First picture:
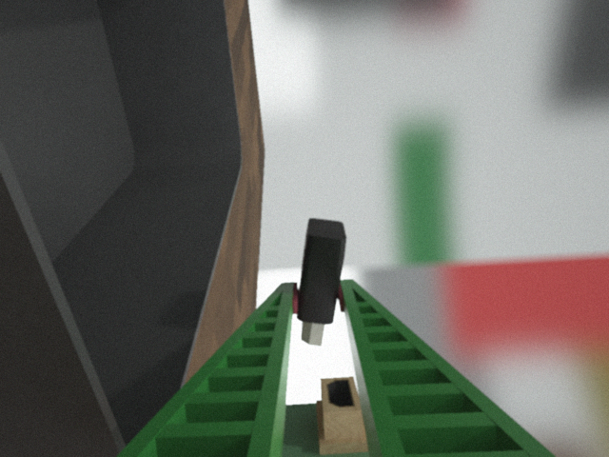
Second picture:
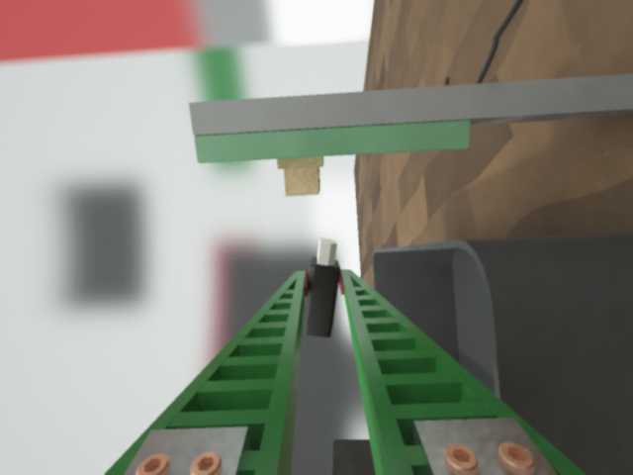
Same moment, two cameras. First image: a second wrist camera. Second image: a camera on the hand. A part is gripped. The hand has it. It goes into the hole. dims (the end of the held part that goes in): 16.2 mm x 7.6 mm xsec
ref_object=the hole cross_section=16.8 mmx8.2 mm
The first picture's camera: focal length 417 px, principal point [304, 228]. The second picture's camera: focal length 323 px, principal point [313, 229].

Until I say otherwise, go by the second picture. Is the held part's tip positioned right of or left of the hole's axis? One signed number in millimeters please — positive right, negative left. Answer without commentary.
10
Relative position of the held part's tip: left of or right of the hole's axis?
right
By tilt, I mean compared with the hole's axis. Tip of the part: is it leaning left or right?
Right.
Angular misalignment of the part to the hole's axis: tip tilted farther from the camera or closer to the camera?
farther
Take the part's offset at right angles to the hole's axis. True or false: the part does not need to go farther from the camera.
True
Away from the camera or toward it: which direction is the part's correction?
Toward the camera.
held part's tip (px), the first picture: [311, 333]
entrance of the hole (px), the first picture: [339, 392]
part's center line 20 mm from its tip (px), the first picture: [318, 284]
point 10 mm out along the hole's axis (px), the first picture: [338, 368]
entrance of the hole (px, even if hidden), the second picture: [304, 192]
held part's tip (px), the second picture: [328, 240]
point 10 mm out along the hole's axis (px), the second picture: [305, 215]
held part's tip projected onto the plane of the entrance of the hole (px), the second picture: [326, 190]
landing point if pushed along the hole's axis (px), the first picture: [314, 389]
